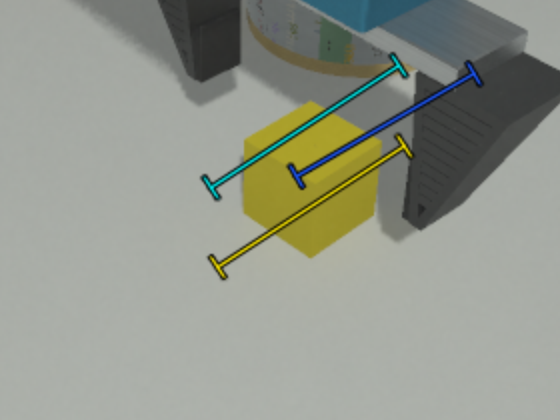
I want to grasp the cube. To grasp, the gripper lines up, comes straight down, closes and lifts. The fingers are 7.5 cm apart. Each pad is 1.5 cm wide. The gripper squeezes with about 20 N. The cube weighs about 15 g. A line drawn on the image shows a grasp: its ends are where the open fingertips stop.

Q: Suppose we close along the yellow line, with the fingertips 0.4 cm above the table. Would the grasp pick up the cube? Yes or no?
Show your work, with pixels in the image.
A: Open fingertips: (217, 267) and (404, 146)
Way in: clear.
The fingers overlap it by 2.1 cm from their tips.
Width at the pads: 2.5 cm
Once gripped, the pads press on it head-on.
Weight: about 15 g
Center of mass: (310, 178), 0.2 cm horizontally from the middle of where it's gripped
The pads can hold that.
Answer: Yes
